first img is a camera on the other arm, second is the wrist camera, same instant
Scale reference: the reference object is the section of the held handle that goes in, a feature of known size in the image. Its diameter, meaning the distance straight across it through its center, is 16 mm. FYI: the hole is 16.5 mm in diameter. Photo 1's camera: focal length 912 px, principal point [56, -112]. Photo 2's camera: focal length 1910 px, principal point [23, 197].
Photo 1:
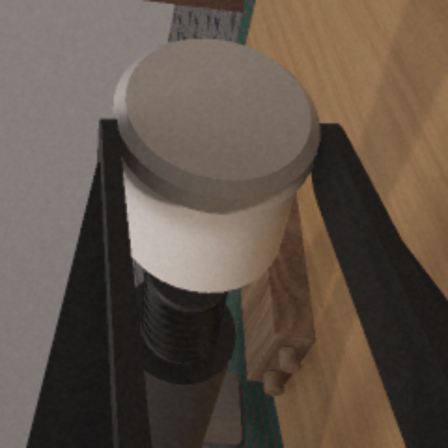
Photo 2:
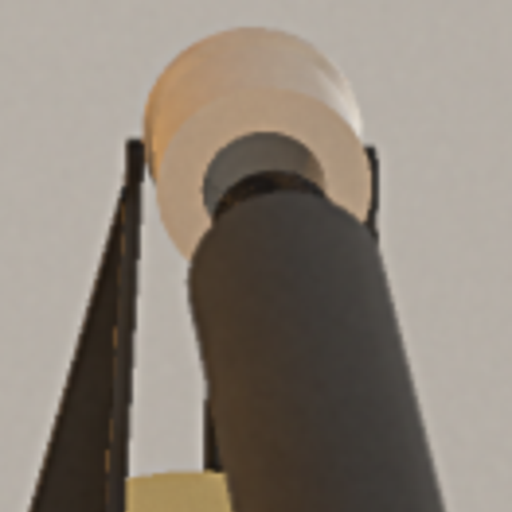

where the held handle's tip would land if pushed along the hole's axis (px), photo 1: [199, 204]
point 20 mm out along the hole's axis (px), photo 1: [185, 281]
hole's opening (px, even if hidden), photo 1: [197, 214]
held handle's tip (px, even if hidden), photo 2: [272, 226]
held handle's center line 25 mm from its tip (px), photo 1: [175, 341]
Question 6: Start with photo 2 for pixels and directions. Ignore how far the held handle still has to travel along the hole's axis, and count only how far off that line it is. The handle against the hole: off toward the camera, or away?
toward the camera
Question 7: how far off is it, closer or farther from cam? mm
closer, 2 mm
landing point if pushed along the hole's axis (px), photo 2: [260, 175]
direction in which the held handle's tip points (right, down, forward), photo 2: [0.04, -0.33, 0.94]
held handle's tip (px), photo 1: [187, 270]
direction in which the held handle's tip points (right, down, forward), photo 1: [0.02, -0.82, -0.58]
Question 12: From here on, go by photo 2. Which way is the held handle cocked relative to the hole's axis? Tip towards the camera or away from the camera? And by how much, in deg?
0 degrees
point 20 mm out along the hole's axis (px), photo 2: [276, 242]
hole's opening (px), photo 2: [263, 189]
